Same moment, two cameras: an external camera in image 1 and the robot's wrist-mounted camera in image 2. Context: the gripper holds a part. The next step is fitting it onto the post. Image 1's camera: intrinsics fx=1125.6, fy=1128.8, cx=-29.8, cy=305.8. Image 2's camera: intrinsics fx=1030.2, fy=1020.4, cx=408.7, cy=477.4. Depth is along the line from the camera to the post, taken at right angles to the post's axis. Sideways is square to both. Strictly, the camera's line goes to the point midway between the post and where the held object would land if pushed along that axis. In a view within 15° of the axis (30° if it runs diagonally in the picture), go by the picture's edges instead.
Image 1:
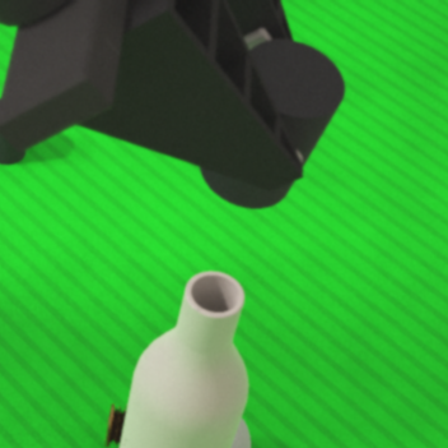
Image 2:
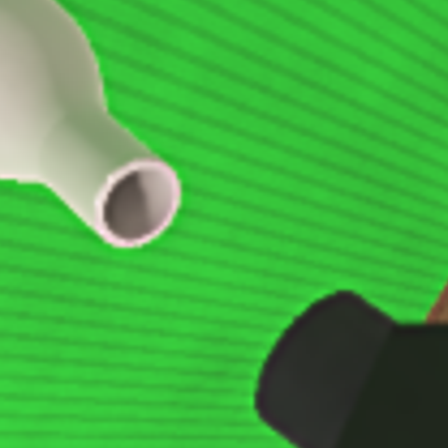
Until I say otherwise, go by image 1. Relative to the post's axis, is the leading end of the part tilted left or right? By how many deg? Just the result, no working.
9° left
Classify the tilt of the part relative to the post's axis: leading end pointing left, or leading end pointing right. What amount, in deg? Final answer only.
9° left
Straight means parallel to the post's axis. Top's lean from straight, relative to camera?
3° toward the camera.
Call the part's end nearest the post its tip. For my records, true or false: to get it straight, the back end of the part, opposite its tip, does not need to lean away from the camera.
False
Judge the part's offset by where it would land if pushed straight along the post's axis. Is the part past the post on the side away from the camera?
Yes
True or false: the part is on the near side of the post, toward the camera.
False
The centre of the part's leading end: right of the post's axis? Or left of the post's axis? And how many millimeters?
1 mm left
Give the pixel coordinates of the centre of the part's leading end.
(244, 171)
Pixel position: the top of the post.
(215, 293)
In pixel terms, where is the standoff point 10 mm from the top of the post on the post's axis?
(223, 263)
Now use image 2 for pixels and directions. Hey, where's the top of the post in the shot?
(139, 205)
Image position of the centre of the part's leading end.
(310, 358)
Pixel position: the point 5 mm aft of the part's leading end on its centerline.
(343, 382)
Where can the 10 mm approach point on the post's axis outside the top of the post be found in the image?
(184, 245)
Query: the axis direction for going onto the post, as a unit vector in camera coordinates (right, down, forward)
[-0.66, -0.62, 0.43]
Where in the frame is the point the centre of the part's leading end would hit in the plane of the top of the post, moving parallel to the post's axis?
(134, 199)
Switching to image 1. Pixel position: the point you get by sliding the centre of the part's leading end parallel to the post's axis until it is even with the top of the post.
(213, 289)
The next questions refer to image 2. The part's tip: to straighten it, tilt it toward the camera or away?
Away, by 7°.
